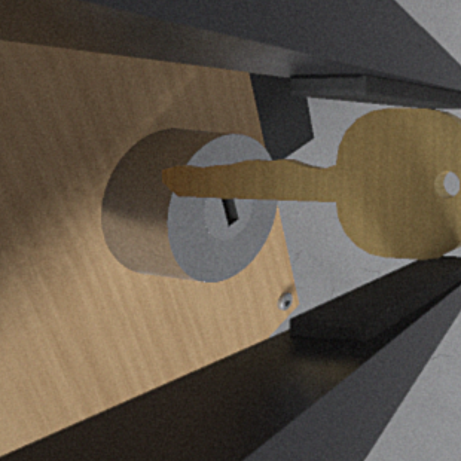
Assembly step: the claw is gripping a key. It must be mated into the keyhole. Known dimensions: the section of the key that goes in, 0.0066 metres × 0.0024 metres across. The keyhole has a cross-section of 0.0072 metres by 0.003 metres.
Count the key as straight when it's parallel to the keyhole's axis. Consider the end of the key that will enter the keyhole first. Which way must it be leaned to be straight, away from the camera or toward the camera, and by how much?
Toward the camera, 2.3°
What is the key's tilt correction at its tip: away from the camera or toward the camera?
The tip needs 2.3° toward the camera.
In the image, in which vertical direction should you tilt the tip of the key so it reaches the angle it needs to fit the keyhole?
Up
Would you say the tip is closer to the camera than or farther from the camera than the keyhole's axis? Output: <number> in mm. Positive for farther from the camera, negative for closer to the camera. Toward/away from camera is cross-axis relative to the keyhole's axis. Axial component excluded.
-18
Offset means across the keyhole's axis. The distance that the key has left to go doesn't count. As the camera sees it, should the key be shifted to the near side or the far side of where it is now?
the far side
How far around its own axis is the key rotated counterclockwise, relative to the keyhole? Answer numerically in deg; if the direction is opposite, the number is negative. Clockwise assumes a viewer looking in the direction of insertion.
-23.4
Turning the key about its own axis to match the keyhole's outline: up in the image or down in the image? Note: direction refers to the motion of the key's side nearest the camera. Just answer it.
down
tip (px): (168, 175)
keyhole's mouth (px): (229, 207)
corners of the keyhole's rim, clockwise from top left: (219, 195), (230, 187), (238, 219), (228, 227)
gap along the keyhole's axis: 2 mm
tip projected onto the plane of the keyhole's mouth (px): (156, 174)
